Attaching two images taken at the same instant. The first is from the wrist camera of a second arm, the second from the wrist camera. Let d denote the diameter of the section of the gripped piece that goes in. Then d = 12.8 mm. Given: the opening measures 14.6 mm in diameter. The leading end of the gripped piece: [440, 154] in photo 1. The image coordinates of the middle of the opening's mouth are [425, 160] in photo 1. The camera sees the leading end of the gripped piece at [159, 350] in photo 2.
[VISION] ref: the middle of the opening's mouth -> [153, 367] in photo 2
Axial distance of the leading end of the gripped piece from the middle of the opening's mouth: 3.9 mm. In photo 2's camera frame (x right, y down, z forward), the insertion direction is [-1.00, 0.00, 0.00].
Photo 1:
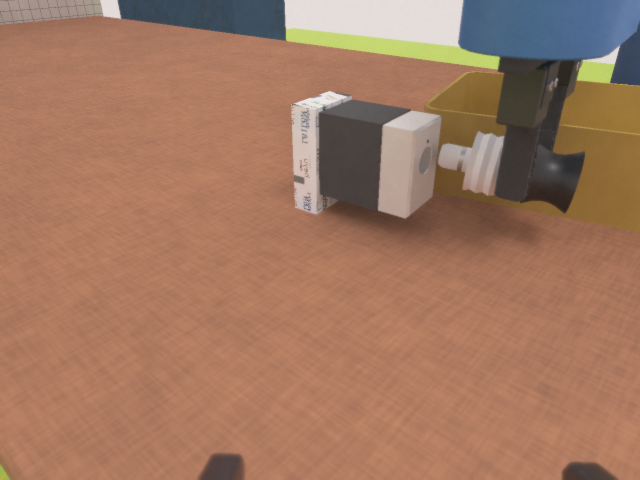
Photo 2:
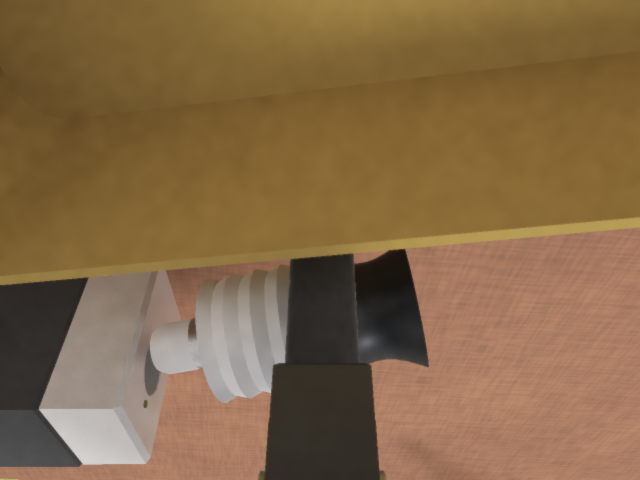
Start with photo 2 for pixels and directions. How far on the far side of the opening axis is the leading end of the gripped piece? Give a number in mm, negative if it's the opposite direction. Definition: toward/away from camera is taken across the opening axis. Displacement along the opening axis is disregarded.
-9.2

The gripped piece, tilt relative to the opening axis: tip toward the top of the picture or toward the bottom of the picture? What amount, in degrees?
10 degrees down

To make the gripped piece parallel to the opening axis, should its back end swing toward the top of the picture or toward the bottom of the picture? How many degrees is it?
10 degrees down

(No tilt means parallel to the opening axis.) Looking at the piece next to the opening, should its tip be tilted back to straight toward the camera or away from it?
Its tip should be tilted back toward the camera.

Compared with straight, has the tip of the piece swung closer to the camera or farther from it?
farther

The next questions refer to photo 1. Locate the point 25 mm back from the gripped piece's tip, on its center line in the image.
[488, 164]

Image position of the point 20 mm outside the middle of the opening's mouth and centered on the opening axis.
[462, 168]

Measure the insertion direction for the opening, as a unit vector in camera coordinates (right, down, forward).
[-0.81, -0.29, 0.51]

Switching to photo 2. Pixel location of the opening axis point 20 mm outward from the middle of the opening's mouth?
[227, 367]

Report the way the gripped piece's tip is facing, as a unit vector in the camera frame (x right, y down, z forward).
[-0.98, 0.20, 0.09]

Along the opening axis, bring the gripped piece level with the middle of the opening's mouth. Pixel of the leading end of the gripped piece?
[143, 350]

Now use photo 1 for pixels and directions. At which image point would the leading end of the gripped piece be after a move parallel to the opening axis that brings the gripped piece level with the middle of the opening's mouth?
[434, 153]

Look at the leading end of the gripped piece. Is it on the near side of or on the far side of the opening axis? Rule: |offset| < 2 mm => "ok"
Far side

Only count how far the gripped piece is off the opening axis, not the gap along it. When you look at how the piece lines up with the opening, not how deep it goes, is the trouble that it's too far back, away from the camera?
Yes

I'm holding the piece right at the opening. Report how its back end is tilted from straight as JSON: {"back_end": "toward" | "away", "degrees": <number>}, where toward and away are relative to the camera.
{"back_end": "away", "degrees": 12}
